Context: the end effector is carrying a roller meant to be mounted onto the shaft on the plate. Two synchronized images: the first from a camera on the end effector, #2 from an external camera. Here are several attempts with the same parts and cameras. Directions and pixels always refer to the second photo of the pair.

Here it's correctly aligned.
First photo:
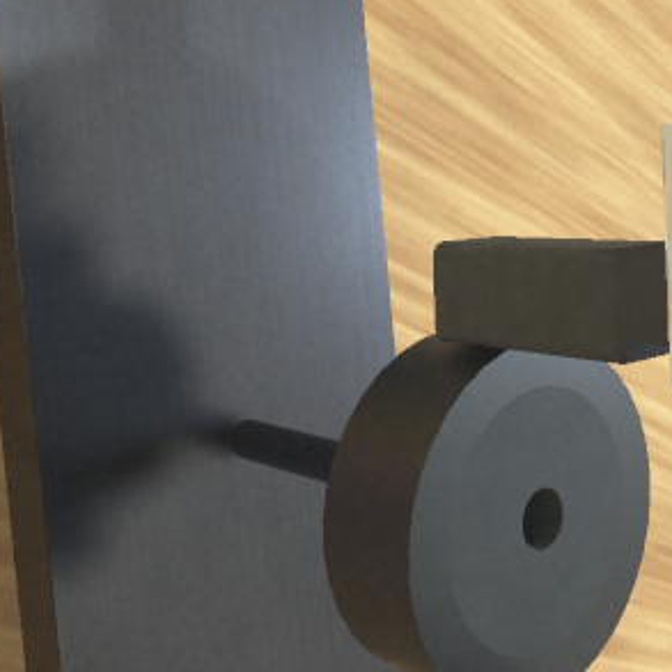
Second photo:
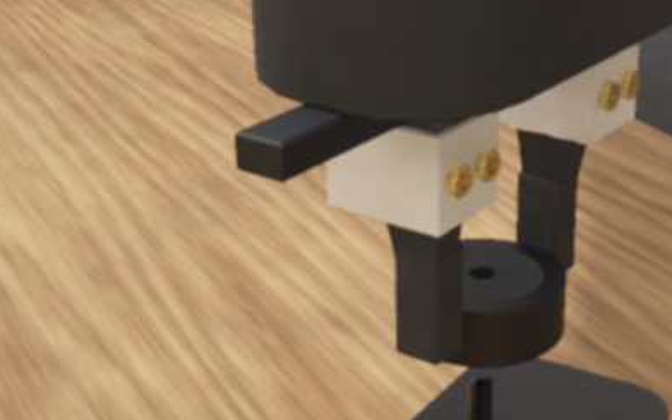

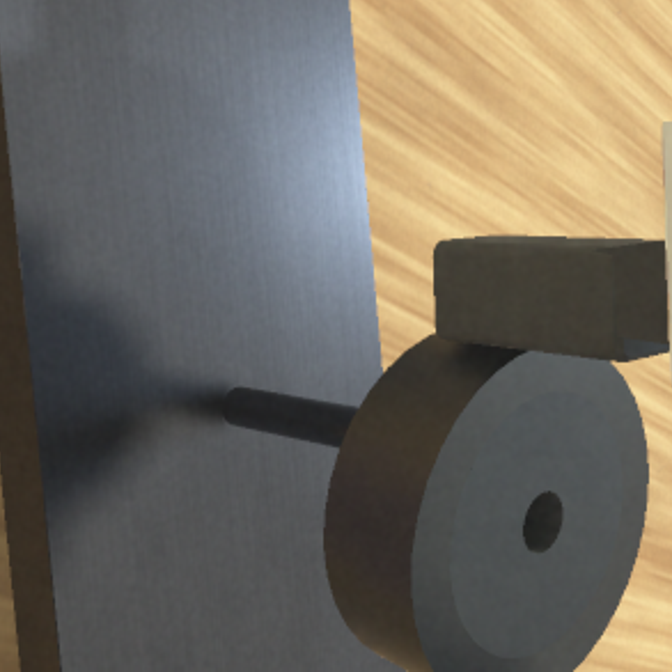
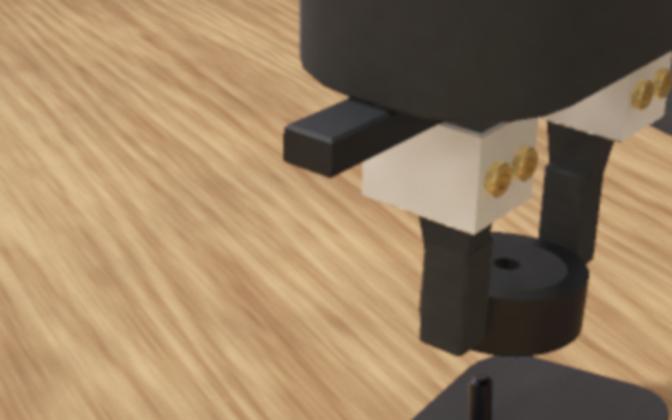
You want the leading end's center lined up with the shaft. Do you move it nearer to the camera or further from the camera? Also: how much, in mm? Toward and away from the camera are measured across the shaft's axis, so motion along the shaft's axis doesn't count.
2 mm nearer
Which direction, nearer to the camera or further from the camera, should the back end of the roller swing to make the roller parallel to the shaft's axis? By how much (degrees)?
2 degrees nearer
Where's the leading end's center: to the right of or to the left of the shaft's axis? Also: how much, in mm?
3 mm right
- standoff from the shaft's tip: 11 mm

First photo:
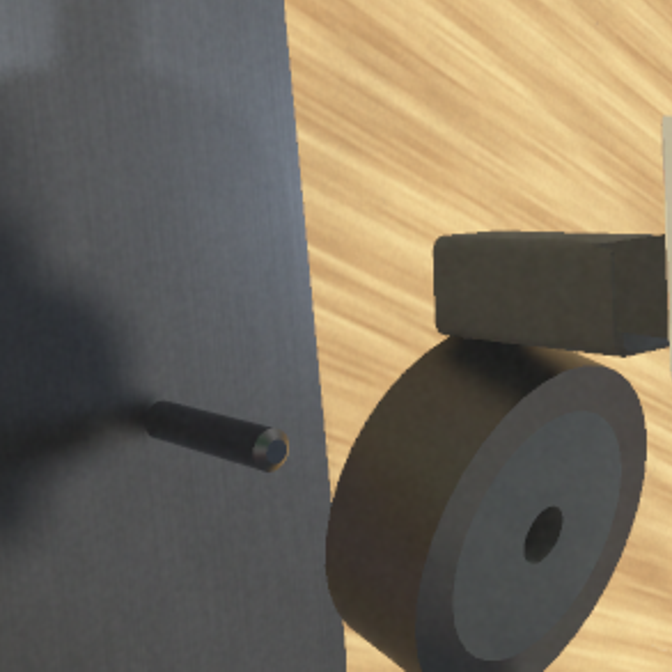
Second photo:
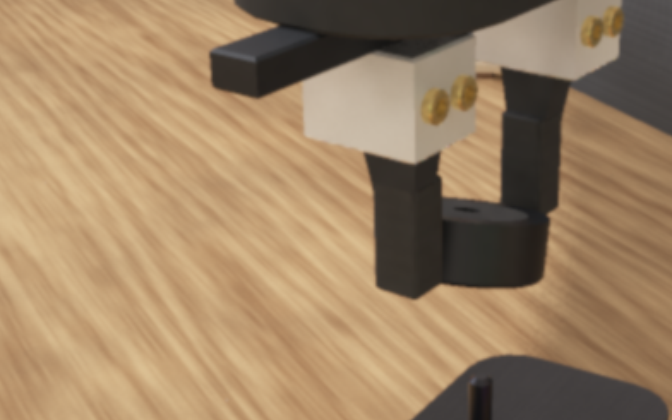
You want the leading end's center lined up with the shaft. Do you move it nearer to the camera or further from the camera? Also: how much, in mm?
3 mm nearer
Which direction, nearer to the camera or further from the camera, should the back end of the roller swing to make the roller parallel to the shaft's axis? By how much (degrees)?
15 degrees nearer
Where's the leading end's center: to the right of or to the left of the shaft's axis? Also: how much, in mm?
4 mm left
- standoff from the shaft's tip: 21 mm
